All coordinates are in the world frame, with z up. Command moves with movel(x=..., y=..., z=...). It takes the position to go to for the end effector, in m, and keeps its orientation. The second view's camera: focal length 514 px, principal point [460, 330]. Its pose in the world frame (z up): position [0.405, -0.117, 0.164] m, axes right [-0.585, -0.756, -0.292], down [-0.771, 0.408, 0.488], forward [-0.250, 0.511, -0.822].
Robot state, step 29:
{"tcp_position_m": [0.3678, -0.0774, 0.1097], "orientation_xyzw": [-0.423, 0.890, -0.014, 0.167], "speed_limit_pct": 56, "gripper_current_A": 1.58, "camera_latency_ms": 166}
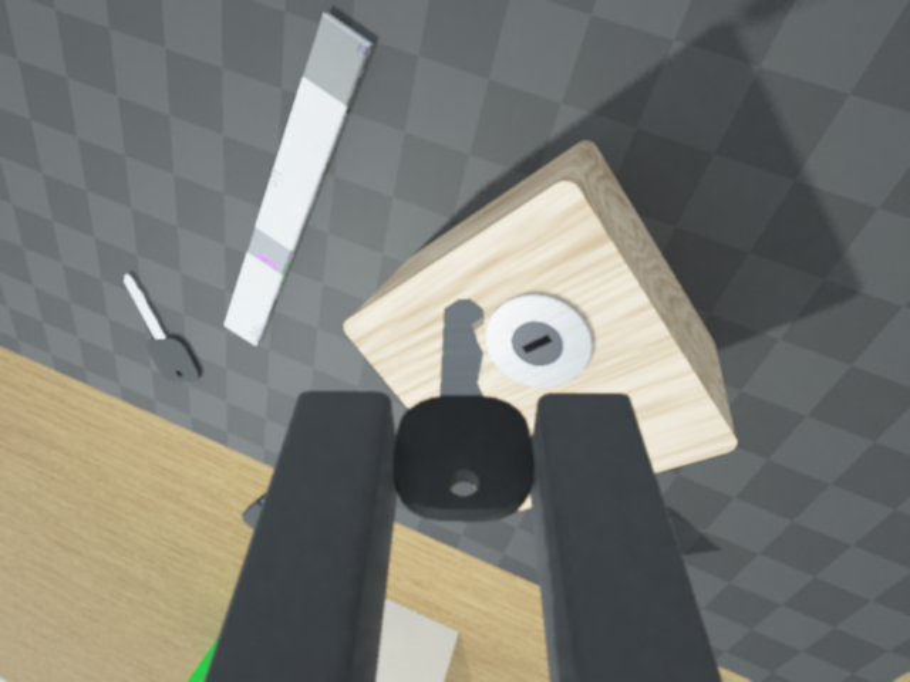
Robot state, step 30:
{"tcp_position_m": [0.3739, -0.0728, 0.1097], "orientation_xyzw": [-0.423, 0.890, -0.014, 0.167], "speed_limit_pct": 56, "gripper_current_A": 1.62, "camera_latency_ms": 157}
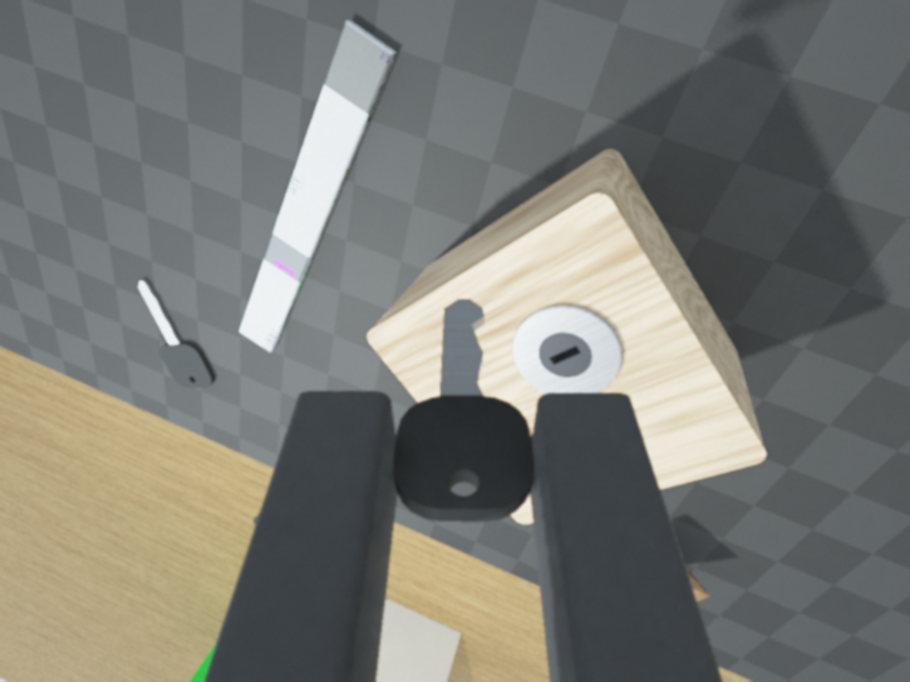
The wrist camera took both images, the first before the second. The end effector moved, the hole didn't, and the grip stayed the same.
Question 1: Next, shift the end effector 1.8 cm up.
movel(x=0.3739, y=-0.0728, z=0.1277)
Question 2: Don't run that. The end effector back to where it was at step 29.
movel(x=0.3678, y=-0.0774, z=0.1097)
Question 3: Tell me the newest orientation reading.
[-0.423, 0.890, -0.014, 0.167]
